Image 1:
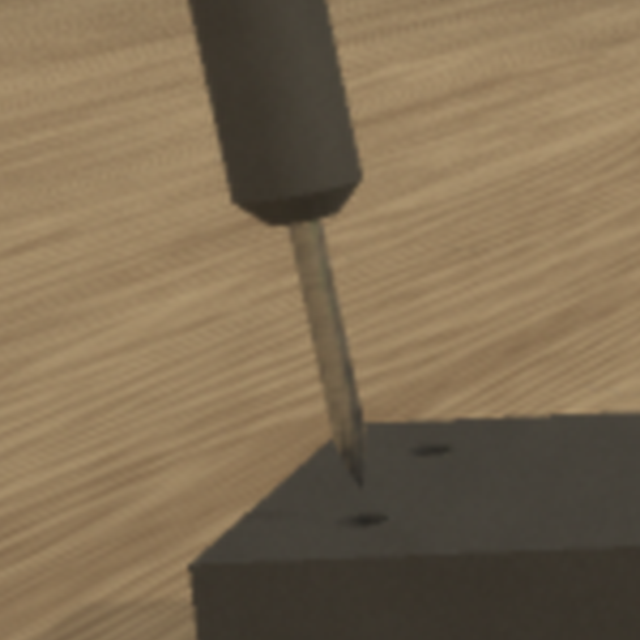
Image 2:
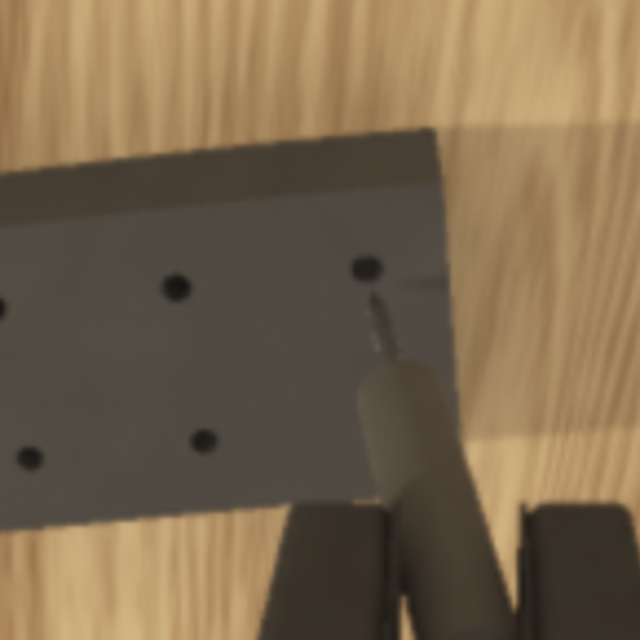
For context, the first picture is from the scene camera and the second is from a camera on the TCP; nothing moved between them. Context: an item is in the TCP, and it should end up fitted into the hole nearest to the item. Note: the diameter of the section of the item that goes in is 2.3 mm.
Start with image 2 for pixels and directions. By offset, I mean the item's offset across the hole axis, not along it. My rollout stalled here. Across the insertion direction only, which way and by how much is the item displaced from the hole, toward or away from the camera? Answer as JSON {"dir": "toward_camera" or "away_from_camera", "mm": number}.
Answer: {"dir": "away_from_camera", "mm": 2}
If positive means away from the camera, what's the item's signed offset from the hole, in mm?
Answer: +2 mm
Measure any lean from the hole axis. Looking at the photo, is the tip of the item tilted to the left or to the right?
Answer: To the left.
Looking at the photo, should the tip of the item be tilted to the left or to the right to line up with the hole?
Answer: To the right.
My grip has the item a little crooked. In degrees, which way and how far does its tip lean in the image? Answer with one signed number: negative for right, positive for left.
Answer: 6°
